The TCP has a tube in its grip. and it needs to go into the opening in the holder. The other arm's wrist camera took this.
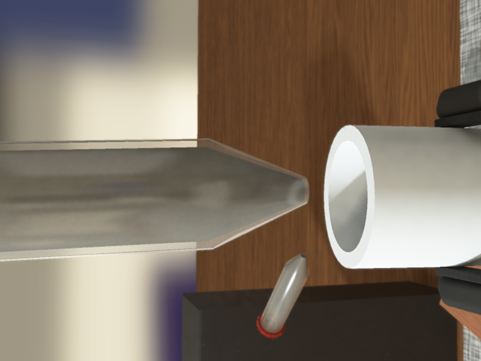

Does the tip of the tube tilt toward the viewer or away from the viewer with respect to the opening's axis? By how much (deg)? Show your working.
If it were straight, the tube would be seen about 74° from end-on
It's seen about 72° from end-on
Its rear end leans 74 - 72 = 2° toward the viewer, so its tip points away from the viewer
Answer: 2 degrees away
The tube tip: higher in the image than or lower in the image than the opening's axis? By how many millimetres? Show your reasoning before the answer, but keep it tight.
Tip at x=304, y=190, opening at x=345, y=196
Gap along the axis ≈ 11.1 mm
Pushed straight in, it lands at x=348, y=190
Its miss has a component of 5.8 px toward the top of the picture
Scale that way ≈ 3.99 px/mm
Offset = 5.8 / 3.99 = 1.5 mm
Answer: 1.5 mm higher
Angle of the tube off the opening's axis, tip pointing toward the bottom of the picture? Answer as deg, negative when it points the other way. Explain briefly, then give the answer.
Tip at x=304, y=190
50 mm back along its center line: x=94, y=197
If it were straight, that would be at x=95, y=189
The difference has a component of 8.5 px toward the bottom of the picture
At about 4.35 px/mm, that's 8.5 / 4.35 = 2.0 mm
Its rear end leans asin(2.0 / 50) = 2° that way, so its tip points toward the top of the picture
Answer: -2
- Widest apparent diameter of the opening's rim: 111 px
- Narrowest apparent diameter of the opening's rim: 39 px
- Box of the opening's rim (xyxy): [328, 140, 367, 252]
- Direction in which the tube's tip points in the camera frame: [0.98, -0.03, 0.18]
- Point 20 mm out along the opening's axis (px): x=268, y=196
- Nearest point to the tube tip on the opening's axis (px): x=303, y=196
